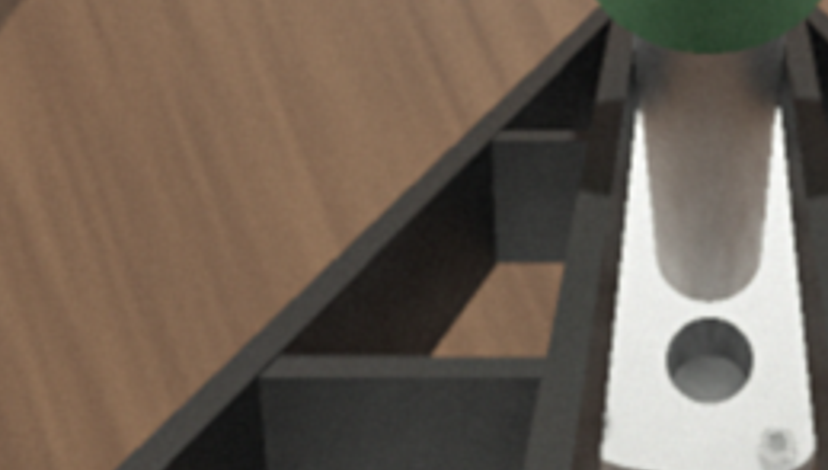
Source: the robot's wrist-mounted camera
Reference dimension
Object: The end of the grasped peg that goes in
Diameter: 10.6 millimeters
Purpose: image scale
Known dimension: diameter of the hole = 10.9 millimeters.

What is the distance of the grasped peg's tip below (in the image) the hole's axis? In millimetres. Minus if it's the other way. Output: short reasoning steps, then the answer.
Bottom at [708, 252], hole at [709, 359]
Gap along the axis ≈ 44.6 mm
Pushed straight in, it lands at [708, 359]
Its miss has a component of 0.0 px toward the bottom of the picture
Scale that way ≈ 8.13 px/mm
Offset = 0.0 / 8.13 = 0.0 mm
Answer: 0.0
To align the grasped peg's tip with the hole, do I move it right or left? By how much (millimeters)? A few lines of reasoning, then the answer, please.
Bottom at [708, 252], hole at [709, 359]
Gap along the axis ≈ 44.6 mm
Pushed straight in, it lands at [708, 359]
Its miss has a component of 1.0 px left
Scale that way ≈ 8.25 px/mm
Offset = 1.0 / 8.25 = 0.1 mm
Answer: Right, 0.1 mm
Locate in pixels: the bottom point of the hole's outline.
[709, 404]
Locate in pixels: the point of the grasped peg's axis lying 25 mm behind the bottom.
[708, 167]
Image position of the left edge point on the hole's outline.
[664, 359]
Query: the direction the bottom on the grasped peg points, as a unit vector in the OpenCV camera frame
[0.00, 0.38, 0.93]
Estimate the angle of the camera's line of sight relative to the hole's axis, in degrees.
13°
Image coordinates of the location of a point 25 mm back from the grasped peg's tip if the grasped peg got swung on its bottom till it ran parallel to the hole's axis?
[708, 166]
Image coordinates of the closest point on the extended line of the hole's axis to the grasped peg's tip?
[709, 252]
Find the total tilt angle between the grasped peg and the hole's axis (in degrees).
0°
